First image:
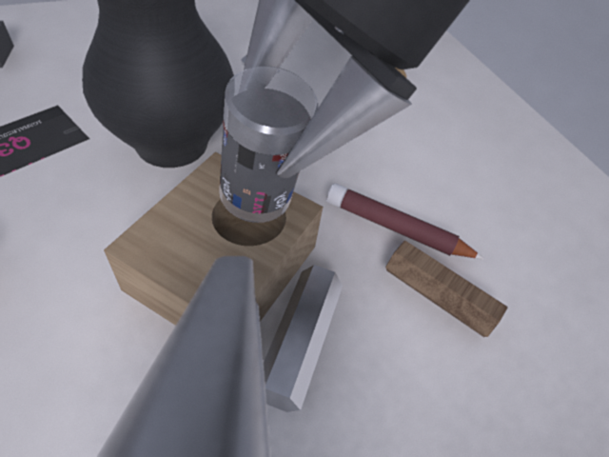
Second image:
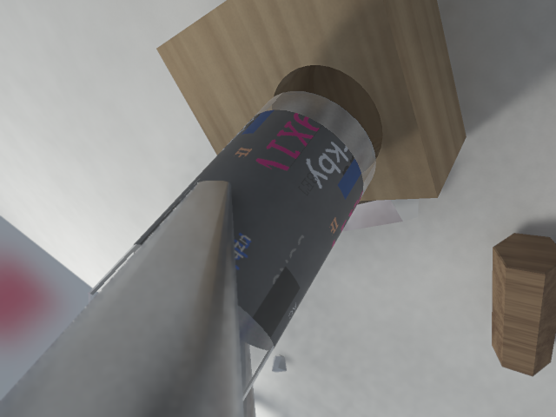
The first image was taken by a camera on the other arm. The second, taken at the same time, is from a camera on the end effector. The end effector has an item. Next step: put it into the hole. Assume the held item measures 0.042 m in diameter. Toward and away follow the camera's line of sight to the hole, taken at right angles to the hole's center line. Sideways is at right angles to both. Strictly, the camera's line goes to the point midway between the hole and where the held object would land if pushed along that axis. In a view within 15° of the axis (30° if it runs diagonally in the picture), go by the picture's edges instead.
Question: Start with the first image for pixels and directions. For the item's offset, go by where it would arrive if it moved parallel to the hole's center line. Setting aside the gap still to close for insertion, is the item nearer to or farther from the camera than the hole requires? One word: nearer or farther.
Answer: farther

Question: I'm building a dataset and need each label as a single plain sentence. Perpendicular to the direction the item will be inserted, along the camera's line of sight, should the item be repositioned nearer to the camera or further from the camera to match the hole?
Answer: It should be repositioned nearer to the camera.

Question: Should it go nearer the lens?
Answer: Yes

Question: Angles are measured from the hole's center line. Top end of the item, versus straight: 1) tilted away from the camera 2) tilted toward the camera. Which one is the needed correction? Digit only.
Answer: 1

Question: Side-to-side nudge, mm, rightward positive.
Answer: -3.4 mm

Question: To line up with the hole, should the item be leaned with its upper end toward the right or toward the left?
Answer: Its upper end should be leaned toward the left.

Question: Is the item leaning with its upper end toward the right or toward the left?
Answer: Its upper end is leaning toward the right.
